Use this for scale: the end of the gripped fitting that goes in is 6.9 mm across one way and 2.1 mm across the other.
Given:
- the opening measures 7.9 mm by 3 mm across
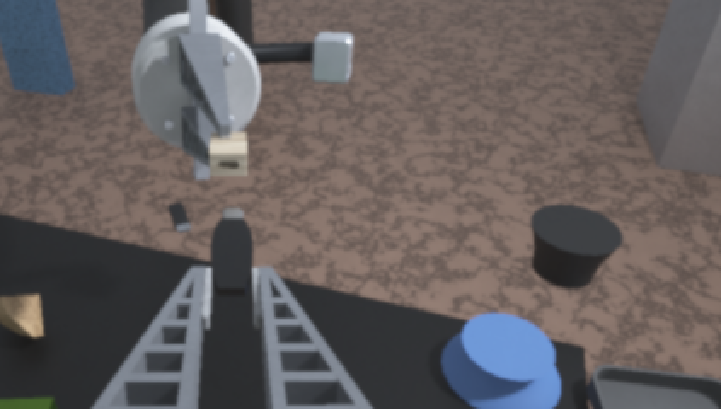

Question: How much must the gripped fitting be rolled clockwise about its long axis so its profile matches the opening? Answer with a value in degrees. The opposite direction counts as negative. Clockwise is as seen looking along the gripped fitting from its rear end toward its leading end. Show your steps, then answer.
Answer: Across its leading end, its midline runs from [224, 210] to [240, 210]
Matched to the opening, that would run from [224, 210] to [240, 210]
So it's rolled about 0°
So: 0
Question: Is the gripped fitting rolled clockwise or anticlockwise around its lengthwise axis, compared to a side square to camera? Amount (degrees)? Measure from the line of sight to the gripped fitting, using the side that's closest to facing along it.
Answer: Anticlockwise, 1°
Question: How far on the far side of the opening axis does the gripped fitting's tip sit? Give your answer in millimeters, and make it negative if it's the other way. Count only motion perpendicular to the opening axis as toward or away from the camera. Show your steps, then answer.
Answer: Leading end at [232, 210], opening at [228, 164]
Gap along the axis ≈ 19.2 mm
Pushed straight in, it lands at [232, 187]
Its miss has a component of 22.2 px further from the camera
Scale that way ≈ 2.5 px/mm
Offset = 22.2 / 2.5 = 8.9 mm
So: 8.9
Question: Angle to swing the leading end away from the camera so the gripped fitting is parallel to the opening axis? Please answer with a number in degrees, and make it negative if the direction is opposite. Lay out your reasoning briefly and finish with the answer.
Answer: Leading end at [232, 210]
30 mm back along its center line: [231, 258]
If it were straight, that would be at [232, 255]
The difference has a component of 3.3 px further from the camera
At about 2.92 px/mm, that's 3.3 / 2.92 = 1.1 mm
Its rear end leans asin(1.1 / 30) = 2° that way, so its leading end points nearer to the camera
So: 2
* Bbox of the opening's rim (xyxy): [217, 161, 239, 168]
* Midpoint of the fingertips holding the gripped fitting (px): [231, 273]
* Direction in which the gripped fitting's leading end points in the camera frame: [-0.01, -0.45, 0.89]
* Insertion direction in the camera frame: [-0.02, -0.42, 0.91]
